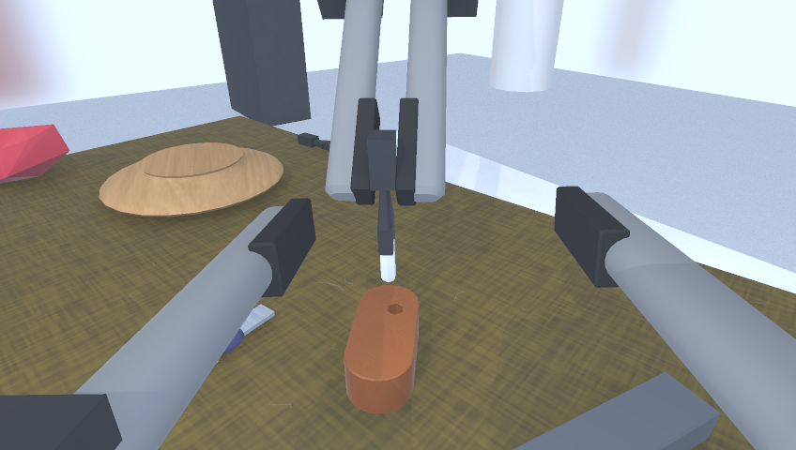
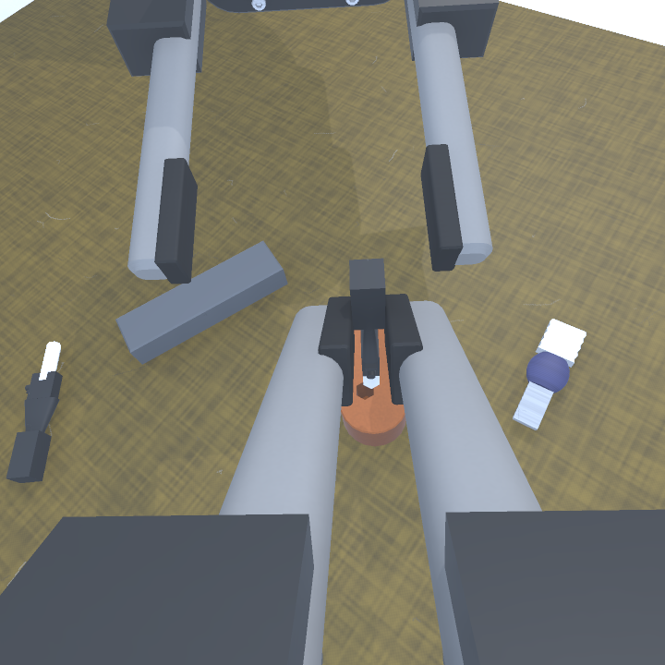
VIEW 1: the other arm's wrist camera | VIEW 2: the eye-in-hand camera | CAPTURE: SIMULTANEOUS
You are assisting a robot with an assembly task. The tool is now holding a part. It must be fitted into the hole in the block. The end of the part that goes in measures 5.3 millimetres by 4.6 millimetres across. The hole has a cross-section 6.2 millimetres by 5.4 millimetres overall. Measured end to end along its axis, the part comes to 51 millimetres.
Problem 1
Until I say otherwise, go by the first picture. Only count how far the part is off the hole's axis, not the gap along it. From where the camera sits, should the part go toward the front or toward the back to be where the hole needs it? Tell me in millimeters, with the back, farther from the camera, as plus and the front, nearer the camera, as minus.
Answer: -2.2 mm
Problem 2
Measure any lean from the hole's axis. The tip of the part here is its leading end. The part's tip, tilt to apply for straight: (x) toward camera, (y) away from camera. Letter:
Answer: x
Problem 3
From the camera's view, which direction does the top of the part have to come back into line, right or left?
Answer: Right
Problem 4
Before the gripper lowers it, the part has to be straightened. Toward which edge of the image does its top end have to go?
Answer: Right
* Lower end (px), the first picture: x=388, y=278
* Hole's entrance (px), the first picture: x=395, y=308
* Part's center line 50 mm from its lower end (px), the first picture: x=381, y=137
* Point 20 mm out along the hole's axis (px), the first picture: x=395, y=259
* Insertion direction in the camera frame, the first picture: [0.00, 0.88, 0.48]
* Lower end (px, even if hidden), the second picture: x=371, y=382
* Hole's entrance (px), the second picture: x=364, y=390
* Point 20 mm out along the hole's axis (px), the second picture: x=361, y=363
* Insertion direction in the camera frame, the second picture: [0.11, 0.47, 0.87]
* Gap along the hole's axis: 10.9 mm
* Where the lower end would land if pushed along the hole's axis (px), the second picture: x=372, y=396
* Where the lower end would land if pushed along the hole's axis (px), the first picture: x=389, y=304
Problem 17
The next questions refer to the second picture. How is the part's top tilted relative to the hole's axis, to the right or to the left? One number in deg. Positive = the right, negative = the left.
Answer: 1
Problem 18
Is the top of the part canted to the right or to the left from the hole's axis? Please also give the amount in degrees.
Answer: Right, 1°
